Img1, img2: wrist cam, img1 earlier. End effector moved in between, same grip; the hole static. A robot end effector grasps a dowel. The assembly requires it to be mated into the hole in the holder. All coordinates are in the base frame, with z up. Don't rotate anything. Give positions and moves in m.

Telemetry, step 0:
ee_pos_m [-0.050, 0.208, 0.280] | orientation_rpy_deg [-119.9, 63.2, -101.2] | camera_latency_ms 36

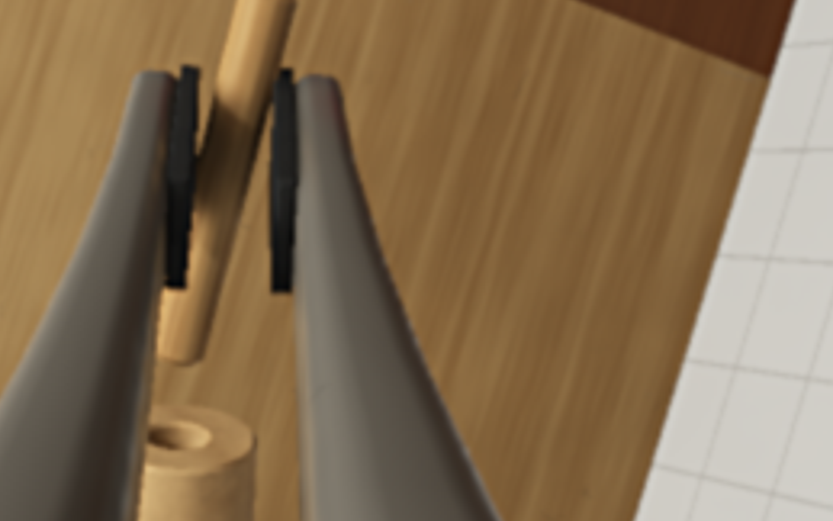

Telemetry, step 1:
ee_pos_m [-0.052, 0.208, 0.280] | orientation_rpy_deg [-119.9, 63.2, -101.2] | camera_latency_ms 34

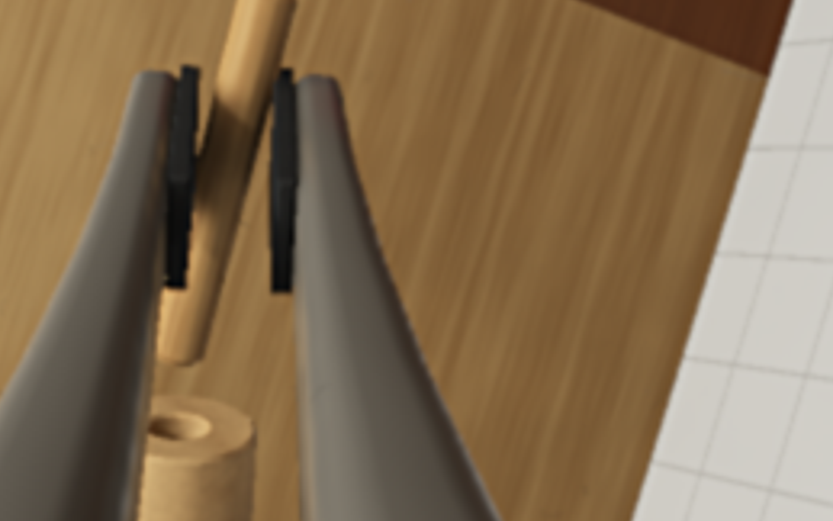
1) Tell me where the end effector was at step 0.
[-0.050, 0.208, 0.280]
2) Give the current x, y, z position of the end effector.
[-0.052, 0.208, 0.280]
